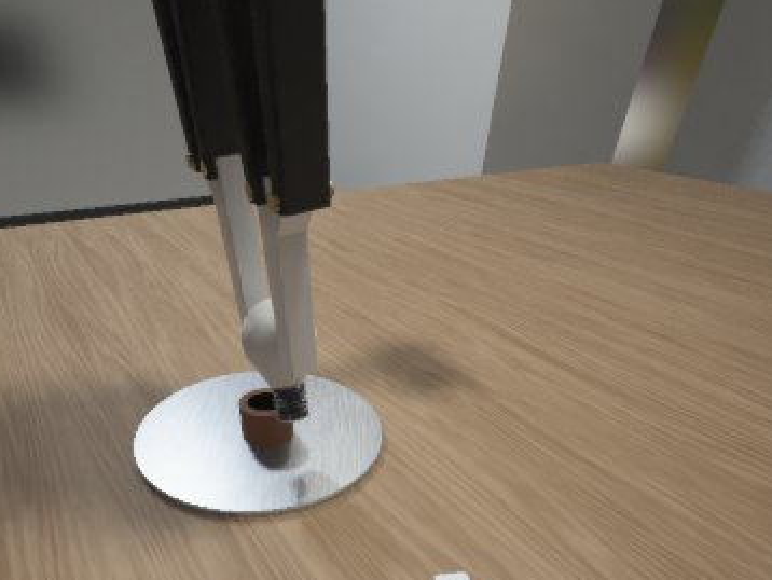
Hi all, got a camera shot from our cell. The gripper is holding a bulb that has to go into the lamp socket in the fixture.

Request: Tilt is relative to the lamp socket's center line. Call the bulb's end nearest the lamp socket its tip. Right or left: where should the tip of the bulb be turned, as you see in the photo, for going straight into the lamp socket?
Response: left

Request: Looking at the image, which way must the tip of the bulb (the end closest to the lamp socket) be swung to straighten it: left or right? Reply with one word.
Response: left

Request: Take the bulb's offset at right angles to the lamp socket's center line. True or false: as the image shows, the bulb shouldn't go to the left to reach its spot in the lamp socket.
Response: False

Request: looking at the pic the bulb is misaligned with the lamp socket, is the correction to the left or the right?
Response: to the left

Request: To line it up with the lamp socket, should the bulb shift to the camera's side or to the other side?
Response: the other side

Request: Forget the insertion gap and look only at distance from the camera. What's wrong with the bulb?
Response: Too close to the camera.

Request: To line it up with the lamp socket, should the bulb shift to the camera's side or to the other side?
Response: the other side

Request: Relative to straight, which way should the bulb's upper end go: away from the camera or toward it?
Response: Its upper end should go toward the camera.

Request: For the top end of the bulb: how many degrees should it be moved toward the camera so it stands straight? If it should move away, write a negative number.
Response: +18°
